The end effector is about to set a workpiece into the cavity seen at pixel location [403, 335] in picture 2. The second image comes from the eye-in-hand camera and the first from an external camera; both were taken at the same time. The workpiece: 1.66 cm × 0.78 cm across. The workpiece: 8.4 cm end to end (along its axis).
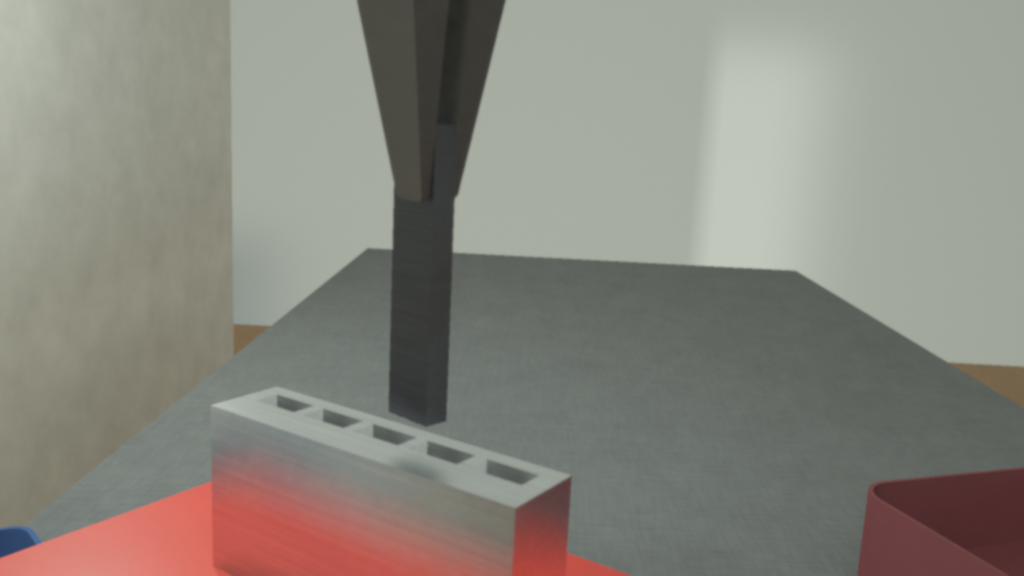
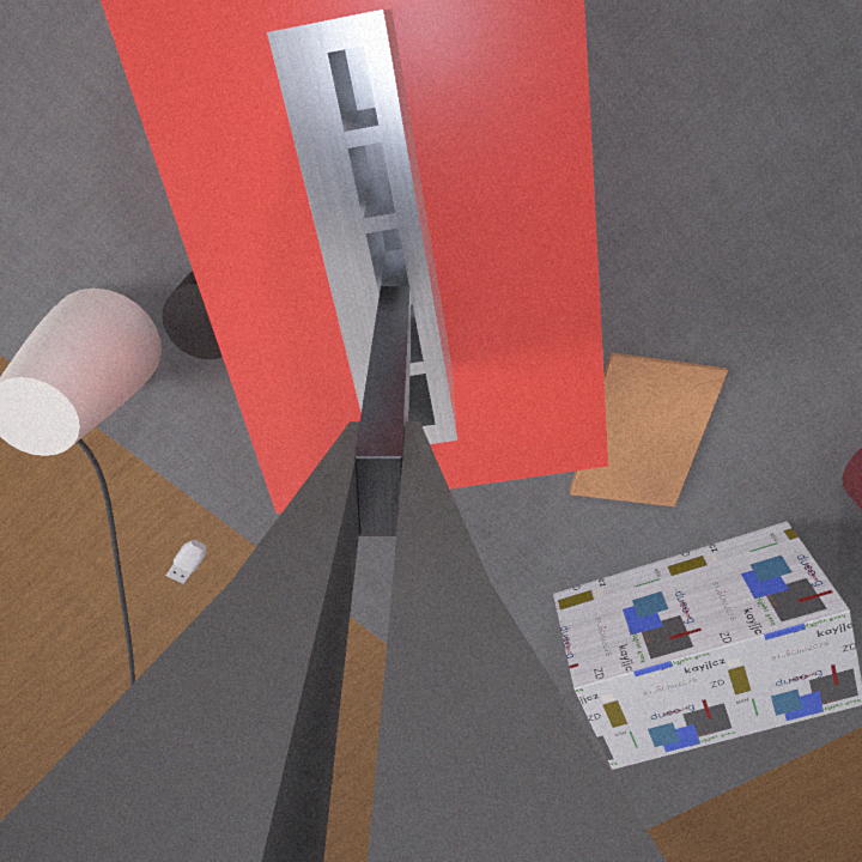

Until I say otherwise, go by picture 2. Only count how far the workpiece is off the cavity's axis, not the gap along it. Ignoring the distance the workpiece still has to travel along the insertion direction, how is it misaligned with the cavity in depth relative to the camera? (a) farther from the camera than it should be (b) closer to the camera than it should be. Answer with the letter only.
b

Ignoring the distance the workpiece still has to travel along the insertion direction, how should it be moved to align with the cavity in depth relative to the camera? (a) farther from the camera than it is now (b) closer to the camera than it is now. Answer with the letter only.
a

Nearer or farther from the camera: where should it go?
farther

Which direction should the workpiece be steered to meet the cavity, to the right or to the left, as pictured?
It should be steered to the right.

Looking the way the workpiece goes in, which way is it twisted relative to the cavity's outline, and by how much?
Clockwise, 10°

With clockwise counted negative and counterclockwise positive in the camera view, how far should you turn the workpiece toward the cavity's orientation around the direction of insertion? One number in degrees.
+10°
